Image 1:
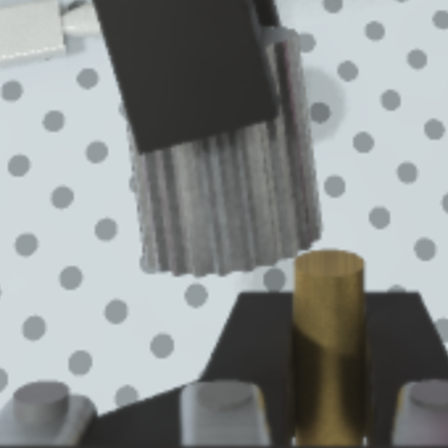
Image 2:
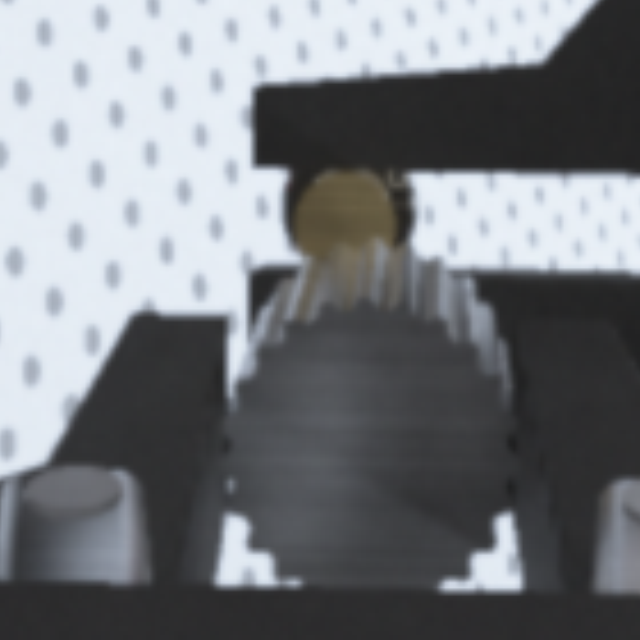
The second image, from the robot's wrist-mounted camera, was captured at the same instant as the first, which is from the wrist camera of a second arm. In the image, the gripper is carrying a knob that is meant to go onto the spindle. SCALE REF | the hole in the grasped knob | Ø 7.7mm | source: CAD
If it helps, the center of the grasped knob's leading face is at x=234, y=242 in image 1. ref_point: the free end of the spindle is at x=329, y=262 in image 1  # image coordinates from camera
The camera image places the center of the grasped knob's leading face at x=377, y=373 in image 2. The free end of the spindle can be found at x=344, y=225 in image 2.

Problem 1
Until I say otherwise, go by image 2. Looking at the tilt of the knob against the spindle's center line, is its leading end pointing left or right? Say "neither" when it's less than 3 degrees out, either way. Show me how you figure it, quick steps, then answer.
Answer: Leading end at x=377, y=373
20 mm back along its center line: x=369, y=453
If it were straight, that would be at x=379, y=410
The difference has a component of 10.4 px left
At about 16.49 px/mm, that's 10.4 / 16.49 = 0.6 mm
Its back end leans asin(0.6 / 20) = 2° that way, so its leading end points right
=> neither

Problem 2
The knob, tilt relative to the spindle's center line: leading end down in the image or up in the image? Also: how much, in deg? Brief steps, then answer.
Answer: Leading end at x=377, y=373
20 mm back along its center line: x=369, y=453
If it were straight, that would be at x=379, y=410
The difference has a component of 43.0 px down in the image
At about 17.85 px/mm, that's 43.0 / 17.85 = 2.4 mm
Its back end leans asin(2.4 / 20) = 7° that way, so its leading end points up in the image
=> Up, 7 degrees

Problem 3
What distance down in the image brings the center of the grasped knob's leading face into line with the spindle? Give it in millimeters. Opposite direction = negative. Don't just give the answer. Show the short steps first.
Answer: Leading end at x=377, y=373, spindle at x=344, y=225
Gap along the axis ≈ 3.0 mm
Pushed straight on, it lands at x=377, y=368
Its miss has a component of 142.7 px down in the image
Scale that way ≈ 14.7 px/mm
Offset = 142.7 / 14.7 = 9.7 mm
=> -9.7

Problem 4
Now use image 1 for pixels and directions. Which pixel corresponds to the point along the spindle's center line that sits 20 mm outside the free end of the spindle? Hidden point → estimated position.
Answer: x=328, y=71

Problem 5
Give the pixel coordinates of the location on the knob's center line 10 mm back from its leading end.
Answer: x=221, y=145

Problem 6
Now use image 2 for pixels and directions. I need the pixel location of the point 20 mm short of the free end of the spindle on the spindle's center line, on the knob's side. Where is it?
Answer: x=341, y=239

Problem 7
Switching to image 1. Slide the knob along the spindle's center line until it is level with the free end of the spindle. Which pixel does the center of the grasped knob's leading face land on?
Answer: x=234, y=272
